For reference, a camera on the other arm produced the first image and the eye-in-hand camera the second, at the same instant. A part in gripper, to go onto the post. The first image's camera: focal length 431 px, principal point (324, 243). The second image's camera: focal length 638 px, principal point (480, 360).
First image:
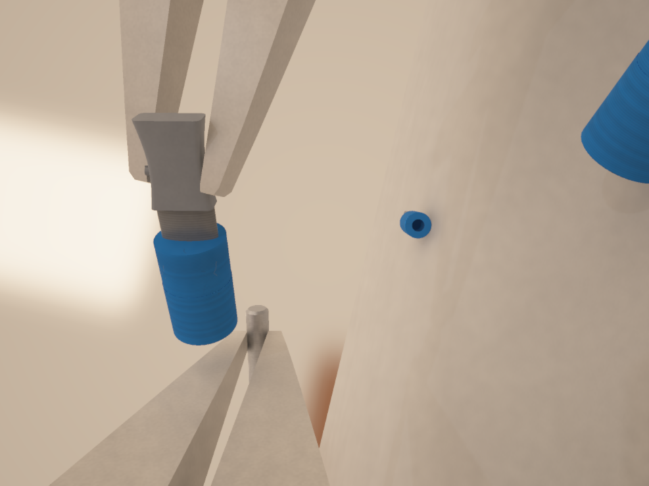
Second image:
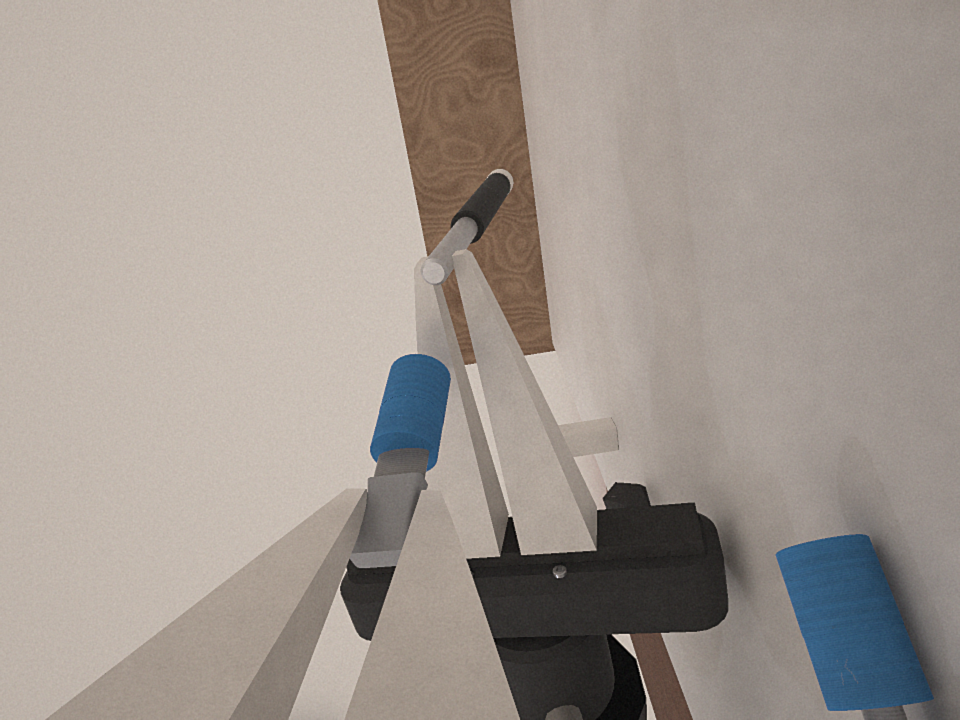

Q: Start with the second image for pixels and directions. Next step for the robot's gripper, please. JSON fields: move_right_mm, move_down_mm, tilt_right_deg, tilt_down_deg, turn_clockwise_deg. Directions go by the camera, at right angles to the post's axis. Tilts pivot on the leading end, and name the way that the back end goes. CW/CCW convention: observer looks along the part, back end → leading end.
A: {"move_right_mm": 3.5, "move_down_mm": -30.8, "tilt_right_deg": -5, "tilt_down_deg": -17, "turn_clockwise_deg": 0}
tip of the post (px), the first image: (257, 308)
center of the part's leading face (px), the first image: (205, 323)
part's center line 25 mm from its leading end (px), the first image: (193, 253)
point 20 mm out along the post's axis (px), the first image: (255, 256)
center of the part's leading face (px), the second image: (420, 375)
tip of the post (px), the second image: (433, 272)
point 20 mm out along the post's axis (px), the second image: (416, 296)
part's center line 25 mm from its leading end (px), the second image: (407, 438)
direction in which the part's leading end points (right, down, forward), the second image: [0.08, -0.69, 0.72]
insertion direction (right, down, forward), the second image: [0.17, -0.44, 0.88]
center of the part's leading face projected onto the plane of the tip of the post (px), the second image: (425, 365)
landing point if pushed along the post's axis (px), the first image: (207, 344)

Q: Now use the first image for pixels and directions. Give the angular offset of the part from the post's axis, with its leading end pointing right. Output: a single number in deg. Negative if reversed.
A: 3
